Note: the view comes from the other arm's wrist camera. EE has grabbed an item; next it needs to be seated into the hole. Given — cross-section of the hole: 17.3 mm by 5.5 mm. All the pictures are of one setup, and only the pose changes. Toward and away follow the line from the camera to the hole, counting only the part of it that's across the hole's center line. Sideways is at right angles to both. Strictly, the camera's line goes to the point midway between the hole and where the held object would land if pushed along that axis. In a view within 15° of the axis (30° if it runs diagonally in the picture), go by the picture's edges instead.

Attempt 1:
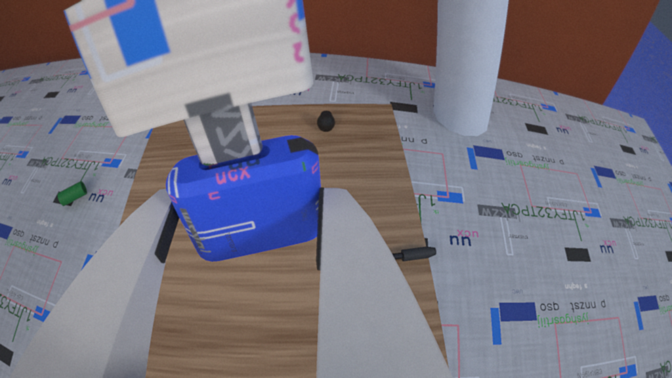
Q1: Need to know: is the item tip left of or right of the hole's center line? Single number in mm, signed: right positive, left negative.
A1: 0
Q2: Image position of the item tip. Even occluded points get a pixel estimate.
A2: x=231, y=155
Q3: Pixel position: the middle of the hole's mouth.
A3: x=233, y=157

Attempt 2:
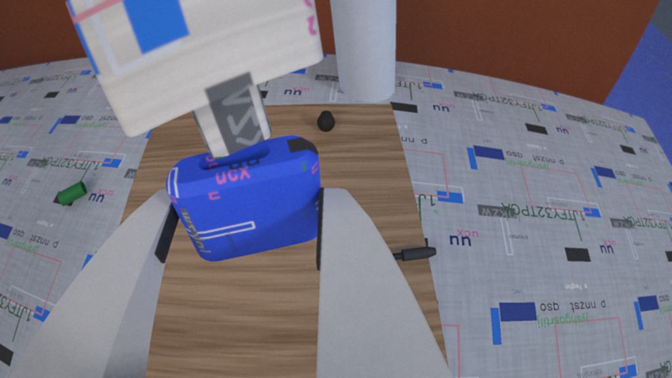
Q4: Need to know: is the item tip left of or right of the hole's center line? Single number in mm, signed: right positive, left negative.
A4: +2
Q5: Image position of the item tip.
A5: x=241, y=145
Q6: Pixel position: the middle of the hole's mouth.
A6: x=233, y=157

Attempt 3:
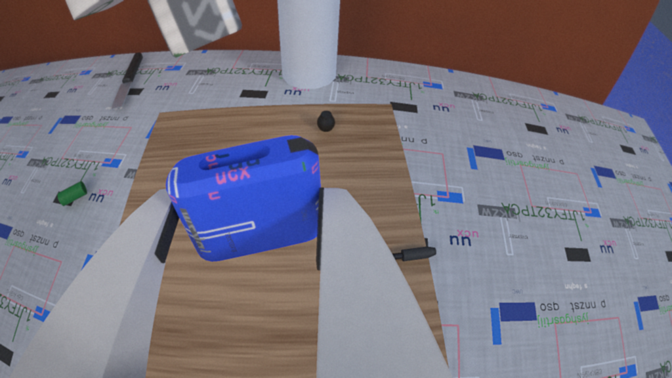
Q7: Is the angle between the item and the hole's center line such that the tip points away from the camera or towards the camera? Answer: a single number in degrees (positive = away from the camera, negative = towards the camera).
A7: -10
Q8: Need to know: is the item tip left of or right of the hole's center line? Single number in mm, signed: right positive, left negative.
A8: 0
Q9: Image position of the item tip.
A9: x=207, y=42
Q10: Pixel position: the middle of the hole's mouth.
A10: x=233, y=157
